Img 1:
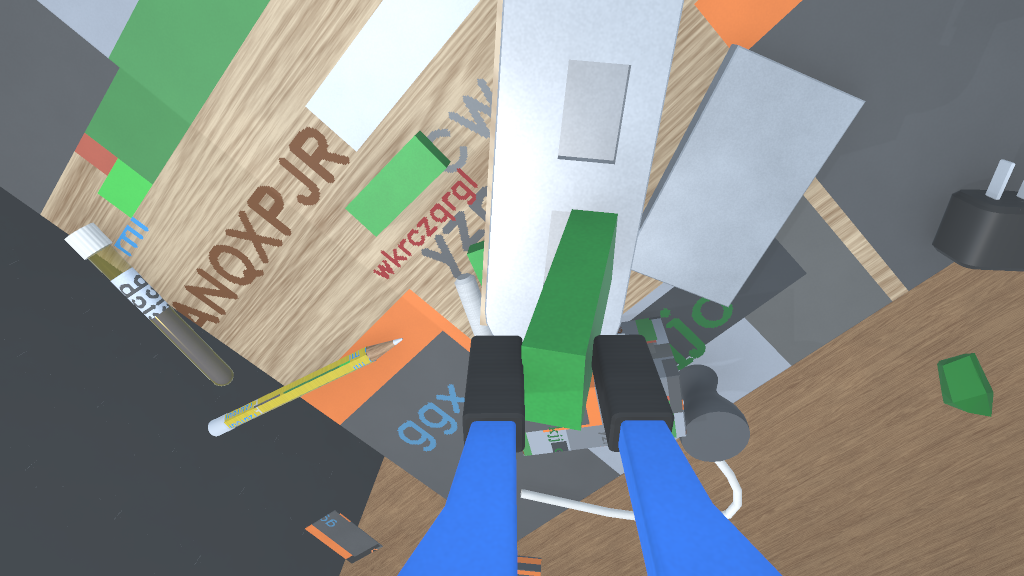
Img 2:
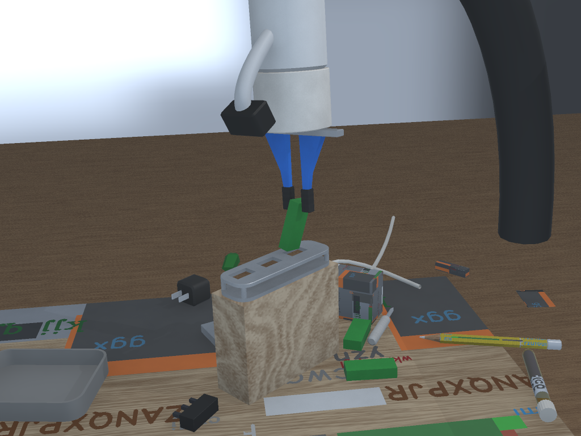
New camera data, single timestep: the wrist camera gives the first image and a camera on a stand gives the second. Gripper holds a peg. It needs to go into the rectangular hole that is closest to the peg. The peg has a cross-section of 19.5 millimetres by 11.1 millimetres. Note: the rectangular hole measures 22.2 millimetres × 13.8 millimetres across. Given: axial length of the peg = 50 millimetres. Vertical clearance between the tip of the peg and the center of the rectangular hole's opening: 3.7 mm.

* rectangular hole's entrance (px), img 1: x=573, y=253
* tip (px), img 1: x=592, y=245
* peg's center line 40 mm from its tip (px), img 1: x=562, y=353
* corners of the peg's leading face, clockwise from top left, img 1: x=571, y=209, x=617, y=213, x=611, y=279, x=569, y=274
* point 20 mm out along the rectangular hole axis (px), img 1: x=576, y=288
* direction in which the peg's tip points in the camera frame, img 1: [0.26, -0.58, 0.77]
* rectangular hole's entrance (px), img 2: x=294, y=251
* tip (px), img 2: x=288, y=247
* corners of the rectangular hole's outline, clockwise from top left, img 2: x=282, y=252, x=297, y=246, x=307, y=249, x=292, y=256
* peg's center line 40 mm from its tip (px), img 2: x=298, y=210
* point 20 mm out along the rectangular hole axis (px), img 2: x=294, y=232
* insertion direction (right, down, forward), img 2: [0.03, 0.94, 0.33]
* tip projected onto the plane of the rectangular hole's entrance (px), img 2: x=289, y=251
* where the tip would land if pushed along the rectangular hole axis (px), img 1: x=591, y=240
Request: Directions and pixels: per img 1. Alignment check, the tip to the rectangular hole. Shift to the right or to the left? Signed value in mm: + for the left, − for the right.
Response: 5.0
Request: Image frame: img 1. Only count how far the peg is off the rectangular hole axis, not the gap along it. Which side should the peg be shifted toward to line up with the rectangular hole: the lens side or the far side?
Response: the far side
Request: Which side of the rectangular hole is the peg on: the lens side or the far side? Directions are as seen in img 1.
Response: the lens side
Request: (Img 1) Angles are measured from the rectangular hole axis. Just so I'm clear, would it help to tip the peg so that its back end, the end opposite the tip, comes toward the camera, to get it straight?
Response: Yes
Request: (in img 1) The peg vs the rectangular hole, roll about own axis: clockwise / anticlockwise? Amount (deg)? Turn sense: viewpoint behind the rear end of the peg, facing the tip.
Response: anticlockwise, 5 degrees
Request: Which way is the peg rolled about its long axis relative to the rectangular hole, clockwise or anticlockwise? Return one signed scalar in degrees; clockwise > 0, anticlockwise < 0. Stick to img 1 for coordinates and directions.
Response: -5
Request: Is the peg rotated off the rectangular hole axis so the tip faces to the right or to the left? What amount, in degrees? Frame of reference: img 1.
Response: right, 13 degrees
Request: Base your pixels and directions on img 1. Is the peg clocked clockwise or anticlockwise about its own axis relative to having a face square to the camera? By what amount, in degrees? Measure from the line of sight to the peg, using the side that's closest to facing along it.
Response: anticlockwise, 10 degrees
